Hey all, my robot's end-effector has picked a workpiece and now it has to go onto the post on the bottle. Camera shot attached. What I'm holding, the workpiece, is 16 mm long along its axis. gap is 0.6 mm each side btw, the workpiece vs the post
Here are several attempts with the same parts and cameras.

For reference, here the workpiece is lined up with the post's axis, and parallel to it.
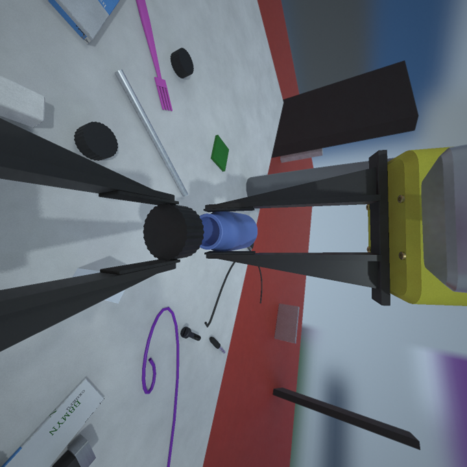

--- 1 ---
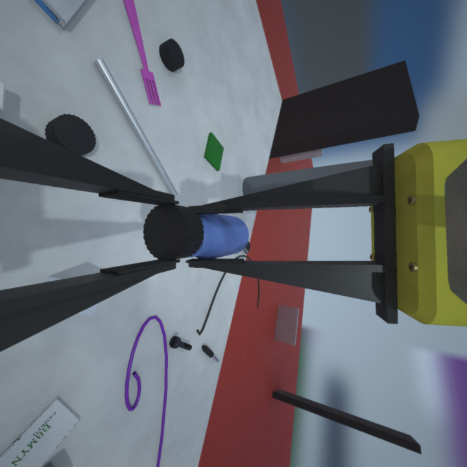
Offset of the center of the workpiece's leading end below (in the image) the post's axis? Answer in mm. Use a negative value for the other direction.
-3
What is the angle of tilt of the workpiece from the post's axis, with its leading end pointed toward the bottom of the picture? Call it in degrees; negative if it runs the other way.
1
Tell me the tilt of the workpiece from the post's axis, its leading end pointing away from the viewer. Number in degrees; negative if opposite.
0
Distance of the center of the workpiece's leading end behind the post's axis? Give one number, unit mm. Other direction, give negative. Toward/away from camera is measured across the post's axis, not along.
-1
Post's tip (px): (187, 237)
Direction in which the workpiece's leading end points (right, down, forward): [0.43, 0.01, 0.90]

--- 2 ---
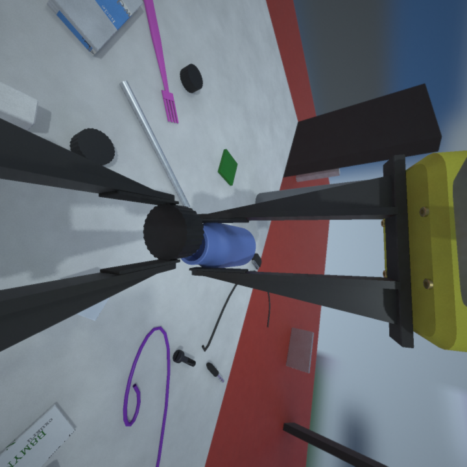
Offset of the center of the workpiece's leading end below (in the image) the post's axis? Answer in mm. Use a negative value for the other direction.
-7
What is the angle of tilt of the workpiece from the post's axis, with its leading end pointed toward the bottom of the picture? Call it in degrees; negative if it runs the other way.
-5
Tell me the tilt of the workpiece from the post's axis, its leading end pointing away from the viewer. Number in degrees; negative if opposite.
4
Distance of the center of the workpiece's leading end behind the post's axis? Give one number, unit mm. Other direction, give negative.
1
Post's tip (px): (191, 244)
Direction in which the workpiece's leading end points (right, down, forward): [0.43, -0.01, 0.90]

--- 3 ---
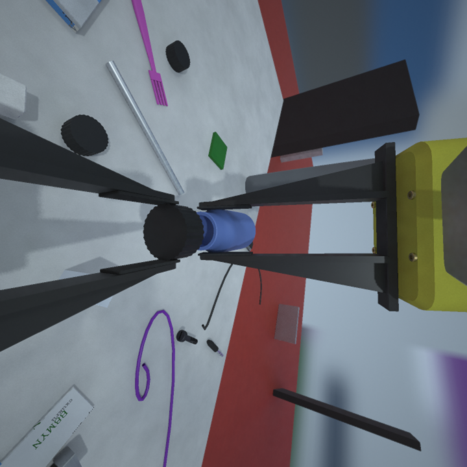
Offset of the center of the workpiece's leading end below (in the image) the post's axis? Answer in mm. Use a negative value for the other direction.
0
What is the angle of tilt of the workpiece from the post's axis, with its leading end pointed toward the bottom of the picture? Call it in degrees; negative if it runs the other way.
0
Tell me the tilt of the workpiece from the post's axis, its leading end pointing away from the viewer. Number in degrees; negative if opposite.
0
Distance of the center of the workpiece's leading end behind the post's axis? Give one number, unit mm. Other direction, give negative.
2
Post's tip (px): (199, 231)
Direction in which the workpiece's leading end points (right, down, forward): [0.43, -0.01, 0.90]

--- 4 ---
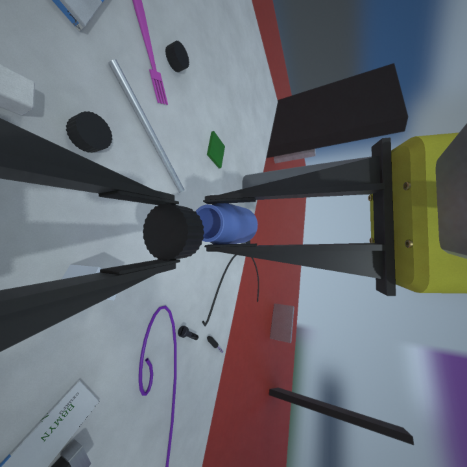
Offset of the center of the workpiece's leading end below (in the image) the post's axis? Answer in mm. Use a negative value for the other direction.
7
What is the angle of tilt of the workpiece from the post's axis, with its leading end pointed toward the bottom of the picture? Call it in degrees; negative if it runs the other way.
2
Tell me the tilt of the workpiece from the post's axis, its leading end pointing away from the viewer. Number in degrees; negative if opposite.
0
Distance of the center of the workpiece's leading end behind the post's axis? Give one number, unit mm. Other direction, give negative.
4
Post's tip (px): (206, 223)
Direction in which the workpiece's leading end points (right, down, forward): [0.41, 0.02, 0.91]

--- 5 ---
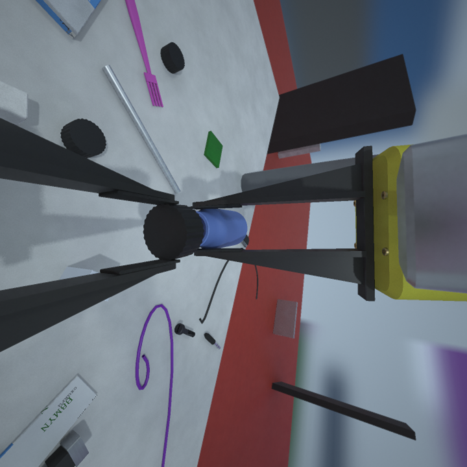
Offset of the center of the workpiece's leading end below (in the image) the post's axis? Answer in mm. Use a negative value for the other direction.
1
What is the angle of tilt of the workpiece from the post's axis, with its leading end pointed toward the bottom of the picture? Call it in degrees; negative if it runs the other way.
-2
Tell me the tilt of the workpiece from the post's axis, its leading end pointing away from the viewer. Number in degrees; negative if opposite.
-1
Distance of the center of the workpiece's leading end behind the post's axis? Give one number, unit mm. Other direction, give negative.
-9
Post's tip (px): (193, 229)
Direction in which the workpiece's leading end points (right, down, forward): [0.43, -0.07, 0.90]

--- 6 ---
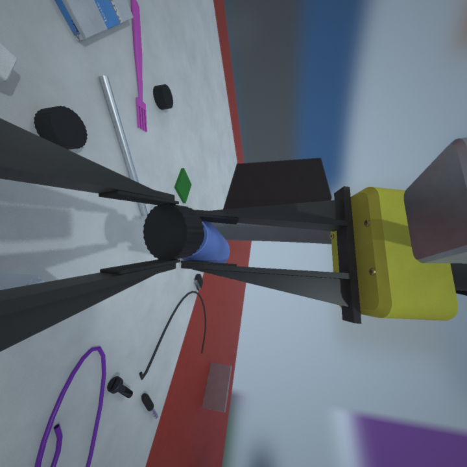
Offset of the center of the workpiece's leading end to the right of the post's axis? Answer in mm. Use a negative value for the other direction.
0
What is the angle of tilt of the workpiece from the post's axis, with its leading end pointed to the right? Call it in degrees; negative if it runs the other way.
17
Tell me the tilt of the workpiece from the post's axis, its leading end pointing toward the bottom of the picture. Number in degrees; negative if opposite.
-13
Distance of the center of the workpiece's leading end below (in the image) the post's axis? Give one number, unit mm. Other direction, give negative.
0
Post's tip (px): (188, 235)
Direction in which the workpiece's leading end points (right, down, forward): [0.43, -0.01, 0.90]

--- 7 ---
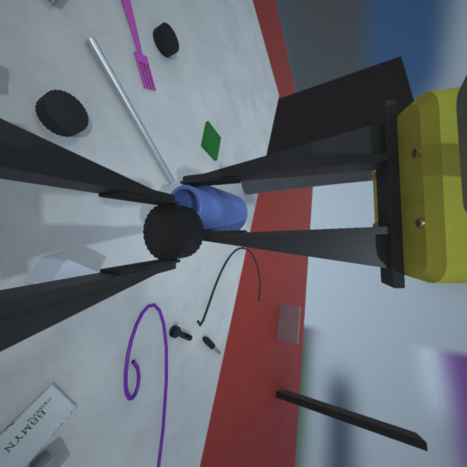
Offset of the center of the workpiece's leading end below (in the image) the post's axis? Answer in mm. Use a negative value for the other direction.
16
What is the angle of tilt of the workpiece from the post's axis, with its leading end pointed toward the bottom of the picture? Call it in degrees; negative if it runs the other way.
0
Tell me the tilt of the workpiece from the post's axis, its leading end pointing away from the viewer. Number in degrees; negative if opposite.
0
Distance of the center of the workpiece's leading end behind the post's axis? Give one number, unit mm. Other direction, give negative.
-1
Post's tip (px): (182, 206)
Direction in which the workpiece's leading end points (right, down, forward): [0.43, -0.01, 0.90]
